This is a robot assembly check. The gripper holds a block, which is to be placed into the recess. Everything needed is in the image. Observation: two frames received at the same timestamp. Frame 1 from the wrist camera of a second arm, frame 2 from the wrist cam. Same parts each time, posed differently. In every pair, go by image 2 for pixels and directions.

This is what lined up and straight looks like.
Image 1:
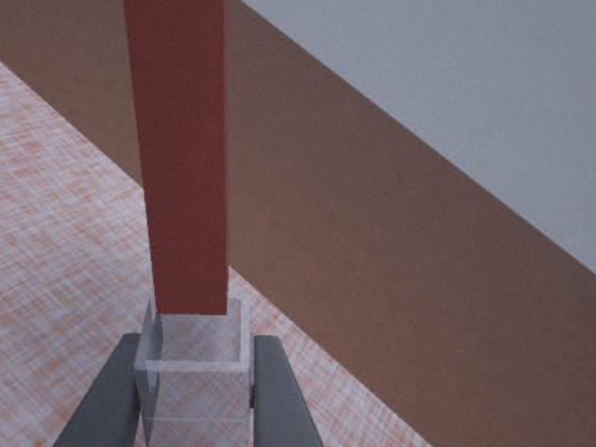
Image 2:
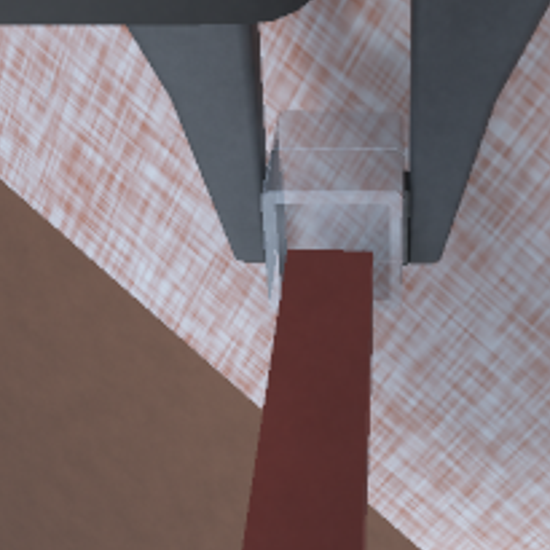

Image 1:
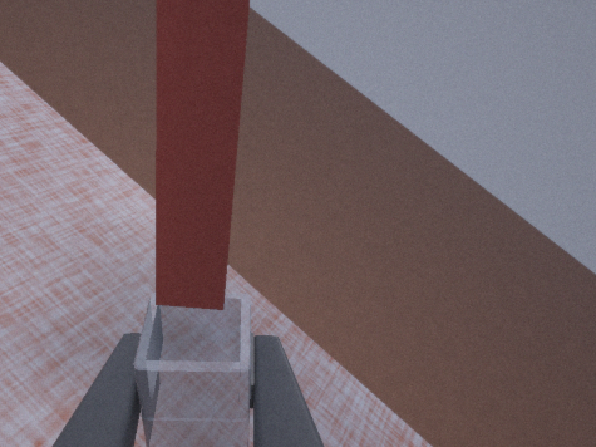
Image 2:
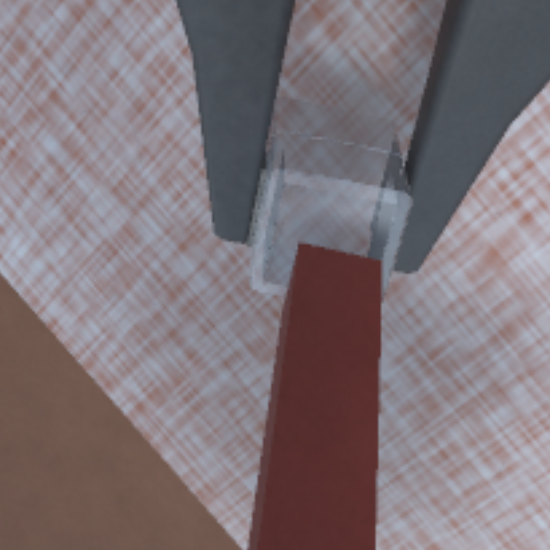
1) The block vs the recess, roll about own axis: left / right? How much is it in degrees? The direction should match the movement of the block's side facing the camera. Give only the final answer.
right, 0.5°
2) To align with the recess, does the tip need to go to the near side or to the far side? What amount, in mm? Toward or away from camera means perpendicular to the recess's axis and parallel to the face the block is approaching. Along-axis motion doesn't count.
near side, 3 mm
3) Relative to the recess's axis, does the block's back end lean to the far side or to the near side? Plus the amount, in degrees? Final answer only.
far side, 2.2°
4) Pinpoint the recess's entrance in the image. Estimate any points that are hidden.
(329, 244)
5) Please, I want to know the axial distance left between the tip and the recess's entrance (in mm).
9 mm

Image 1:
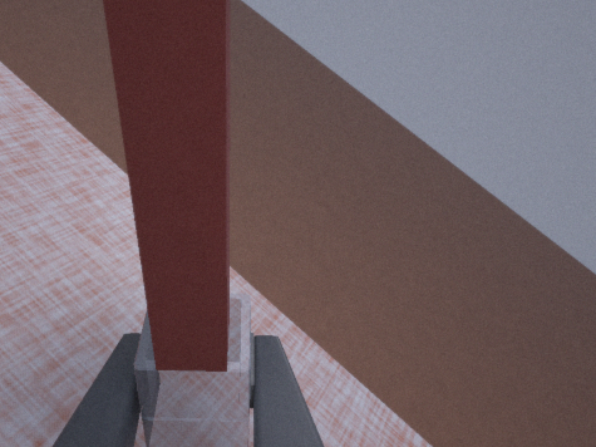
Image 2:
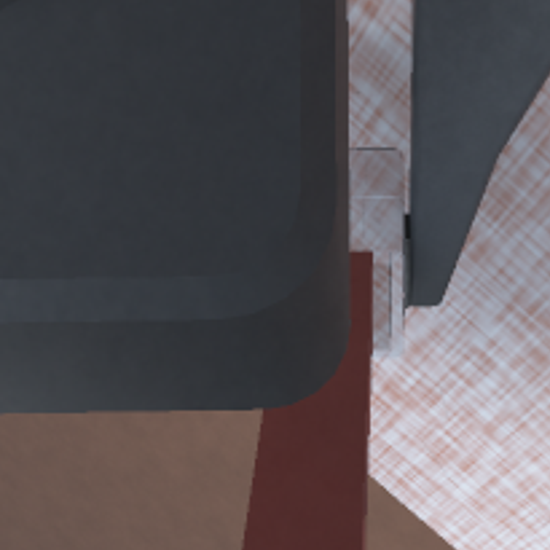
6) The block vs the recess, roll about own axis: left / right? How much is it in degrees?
0.0°
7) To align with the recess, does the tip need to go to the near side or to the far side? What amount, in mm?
far side, 7 mm
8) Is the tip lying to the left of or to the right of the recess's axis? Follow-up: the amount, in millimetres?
left, 1 mm
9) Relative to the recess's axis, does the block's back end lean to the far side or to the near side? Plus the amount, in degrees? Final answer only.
near side, 6.0°
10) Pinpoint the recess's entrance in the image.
(335, 308)
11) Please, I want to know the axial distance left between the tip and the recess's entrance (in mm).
3 mm
